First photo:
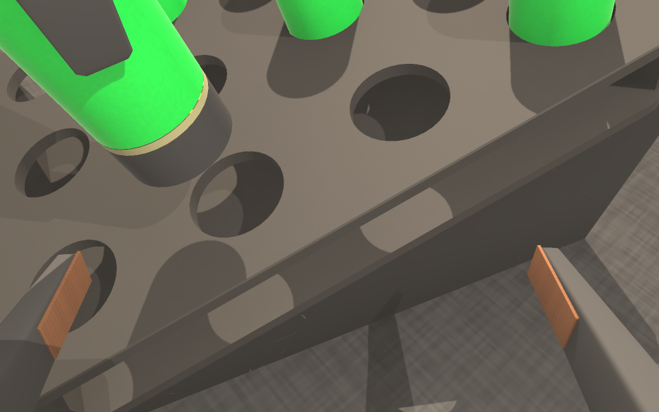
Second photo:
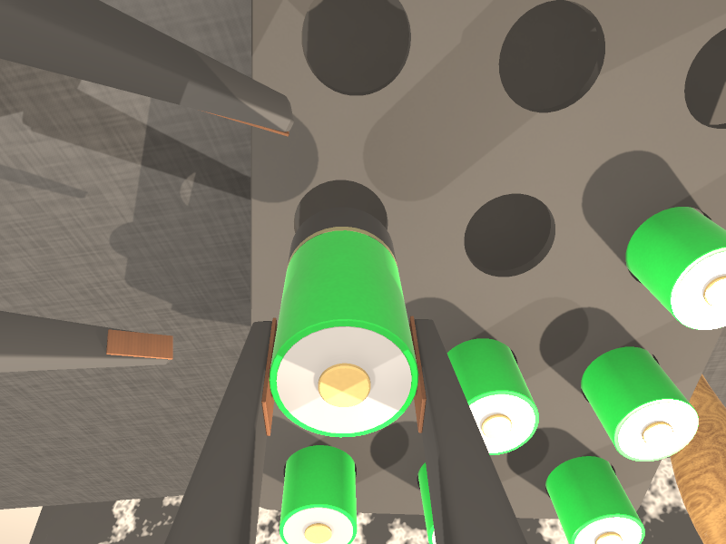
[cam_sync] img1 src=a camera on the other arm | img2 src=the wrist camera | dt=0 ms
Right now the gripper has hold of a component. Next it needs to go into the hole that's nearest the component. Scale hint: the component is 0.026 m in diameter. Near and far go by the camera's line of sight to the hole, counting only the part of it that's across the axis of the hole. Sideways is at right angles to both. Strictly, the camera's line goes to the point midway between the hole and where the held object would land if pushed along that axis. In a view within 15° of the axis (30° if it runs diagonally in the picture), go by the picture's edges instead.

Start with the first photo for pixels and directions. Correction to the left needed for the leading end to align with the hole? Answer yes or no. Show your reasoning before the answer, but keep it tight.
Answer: Leading end at [180, 140], hole at [235, 192]
Gap along the axis ≈ 24.8 mm
Pushed straight in, it lands at [227, 197]
Its miss has a component of 9.5 px to the left
Scale that way ≈ 3.75 px/mm
Offset = 9.5 / 3.75 = 2.5 mm
Answer: No

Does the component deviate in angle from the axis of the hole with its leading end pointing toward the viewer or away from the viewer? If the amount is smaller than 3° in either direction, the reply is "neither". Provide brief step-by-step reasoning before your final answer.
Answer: If it were straight, the component would be seen about 50° from end-on
It's seen about 50° from end-on
Its tail end leans 50 - 50 = 0°
Answer: neither

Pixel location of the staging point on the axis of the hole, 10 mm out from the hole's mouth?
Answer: [219, 171]

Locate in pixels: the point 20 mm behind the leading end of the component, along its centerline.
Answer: [128, 78]

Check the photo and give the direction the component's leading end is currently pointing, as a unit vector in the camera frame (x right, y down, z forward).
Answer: [0.27, 0.51, 0.82]

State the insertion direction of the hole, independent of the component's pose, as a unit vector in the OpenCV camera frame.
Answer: [0.27, 0.51, 0.82]

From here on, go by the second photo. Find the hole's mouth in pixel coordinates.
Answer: [341, 224]

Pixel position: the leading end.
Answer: [342, 254]

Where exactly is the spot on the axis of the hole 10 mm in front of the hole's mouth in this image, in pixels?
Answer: [341, 239]

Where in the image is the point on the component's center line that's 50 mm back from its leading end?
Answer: [344, 383]

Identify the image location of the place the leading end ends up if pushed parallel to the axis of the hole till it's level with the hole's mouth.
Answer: [341, 216]

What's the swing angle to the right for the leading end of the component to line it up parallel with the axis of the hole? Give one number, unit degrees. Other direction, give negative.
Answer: 0
